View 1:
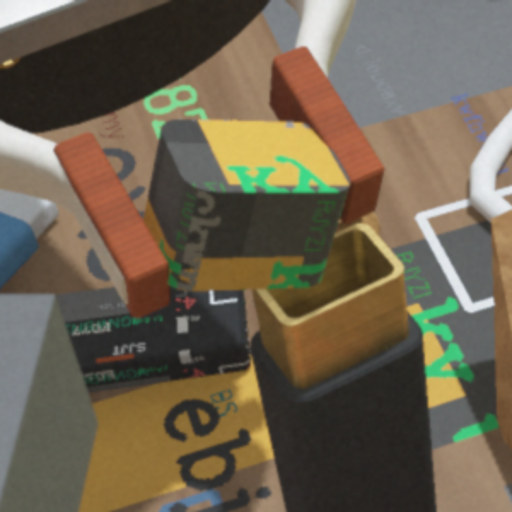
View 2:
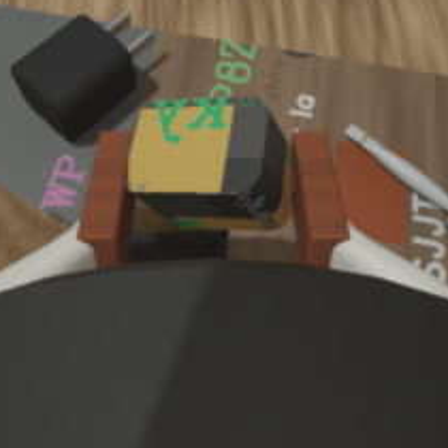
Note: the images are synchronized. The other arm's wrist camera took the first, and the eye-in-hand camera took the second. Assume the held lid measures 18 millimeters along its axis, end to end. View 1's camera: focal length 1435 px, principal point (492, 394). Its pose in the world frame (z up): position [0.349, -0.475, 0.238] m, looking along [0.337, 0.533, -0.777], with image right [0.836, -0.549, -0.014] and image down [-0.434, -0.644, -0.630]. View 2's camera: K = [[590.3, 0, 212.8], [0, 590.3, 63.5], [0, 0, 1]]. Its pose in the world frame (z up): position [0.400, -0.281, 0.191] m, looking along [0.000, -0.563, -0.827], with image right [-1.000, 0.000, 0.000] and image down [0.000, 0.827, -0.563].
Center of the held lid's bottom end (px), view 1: (232, 253)
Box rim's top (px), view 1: (326, 272)
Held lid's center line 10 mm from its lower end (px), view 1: (245, 199)
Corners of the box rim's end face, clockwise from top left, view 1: (244, 274), (364, 220), (408, 271), (286, 329)
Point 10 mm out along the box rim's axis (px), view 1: (319, 226)
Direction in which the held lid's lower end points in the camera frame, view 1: [-0.31, 0.73, 0.62]
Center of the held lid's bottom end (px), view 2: (229, 185)
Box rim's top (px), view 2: (167, 175)
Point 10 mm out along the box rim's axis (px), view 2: (164, 154)
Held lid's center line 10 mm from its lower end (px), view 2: (210, 163)
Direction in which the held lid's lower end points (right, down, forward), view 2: [0.36, 0.55, 0.75]
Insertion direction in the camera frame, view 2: [0.00, 0.56, 0.83]
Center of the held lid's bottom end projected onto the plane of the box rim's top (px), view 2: (229, 199)
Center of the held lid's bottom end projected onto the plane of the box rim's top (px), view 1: (239, 286)
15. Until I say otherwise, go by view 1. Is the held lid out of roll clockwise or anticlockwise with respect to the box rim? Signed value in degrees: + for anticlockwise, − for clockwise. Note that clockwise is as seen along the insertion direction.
-9.5
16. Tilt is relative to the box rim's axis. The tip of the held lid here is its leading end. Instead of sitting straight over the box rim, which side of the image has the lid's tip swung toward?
Left
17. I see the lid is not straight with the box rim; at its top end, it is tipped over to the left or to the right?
It is tipped to the right.
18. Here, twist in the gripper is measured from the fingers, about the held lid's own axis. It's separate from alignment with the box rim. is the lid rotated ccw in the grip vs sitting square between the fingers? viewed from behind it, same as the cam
no
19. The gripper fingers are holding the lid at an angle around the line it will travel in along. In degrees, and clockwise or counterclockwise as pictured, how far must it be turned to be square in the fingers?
9.9 degrees, counterclockwise
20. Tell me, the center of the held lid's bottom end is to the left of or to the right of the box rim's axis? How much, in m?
0.0134 m left
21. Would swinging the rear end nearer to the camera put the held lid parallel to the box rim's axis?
Yes
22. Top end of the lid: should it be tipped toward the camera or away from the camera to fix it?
toward
